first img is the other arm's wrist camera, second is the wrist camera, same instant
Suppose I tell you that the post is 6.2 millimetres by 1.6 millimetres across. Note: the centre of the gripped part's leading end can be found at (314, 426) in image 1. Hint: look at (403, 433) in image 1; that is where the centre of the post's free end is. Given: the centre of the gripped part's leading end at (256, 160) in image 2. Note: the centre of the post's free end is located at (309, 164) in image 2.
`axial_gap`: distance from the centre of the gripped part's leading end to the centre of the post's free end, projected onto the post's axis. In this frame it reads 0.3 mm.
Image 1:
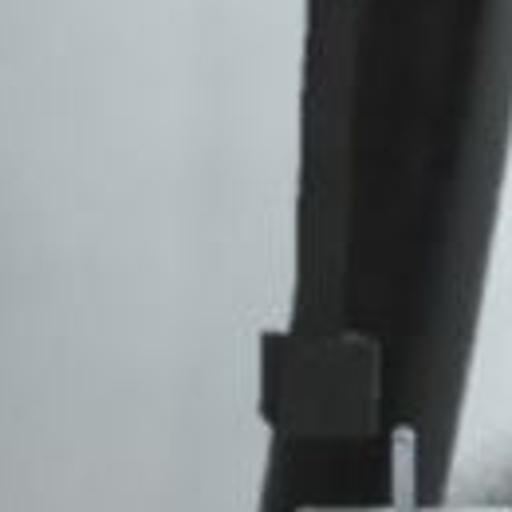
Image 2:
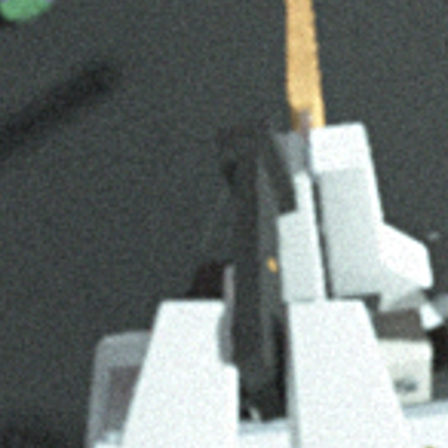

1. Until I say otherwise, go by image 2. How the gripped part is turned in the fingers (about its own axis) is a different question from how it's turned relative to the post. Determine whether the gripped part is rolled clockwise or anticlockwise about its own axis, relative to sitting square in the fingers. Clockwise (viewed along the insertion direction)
Anticlockwise
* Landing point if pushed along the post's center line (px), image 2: (257, 159)
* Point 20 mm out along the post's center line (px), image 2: (313, 224)
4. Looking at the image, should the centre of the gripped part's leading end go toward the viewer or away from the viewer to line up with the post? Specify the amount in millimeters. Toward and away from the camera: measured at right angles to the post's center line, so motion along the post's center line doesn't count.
Away, 0.8 mm
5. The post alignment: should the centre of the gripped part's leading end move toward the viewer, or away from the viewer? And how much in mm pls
Away, 0.8 mm
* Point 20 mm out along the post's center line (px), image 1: (403, 203)
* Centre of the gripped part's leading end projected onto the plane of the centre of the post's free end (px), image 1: (314, 430)
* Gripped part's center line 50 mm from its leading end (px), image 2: (260, 340)
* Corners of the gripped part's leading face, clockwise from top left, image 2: (215, 131), (269, 113), (297, 188), (245, 205)
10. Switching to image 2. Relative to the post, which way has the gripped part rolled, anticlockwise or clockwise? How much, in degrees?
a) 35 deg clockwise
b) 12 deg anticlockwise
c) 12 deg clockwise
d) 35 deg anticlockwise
b
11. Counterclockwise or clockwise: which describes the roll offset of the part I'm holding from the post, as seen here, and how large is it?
Counterclockwise, 12°.
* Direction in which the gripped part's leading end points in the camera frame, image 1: [-0.03, 1.00, 0.02]
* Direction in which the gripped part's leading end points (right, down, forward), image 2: [-0.02, -0.35, 0.94]
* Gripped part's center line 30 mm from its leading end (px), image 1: (326, 89)
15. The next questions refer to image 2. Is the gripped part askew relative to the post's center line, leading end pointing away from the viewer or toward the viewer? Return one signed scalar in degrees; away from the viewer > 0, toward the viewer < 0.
1
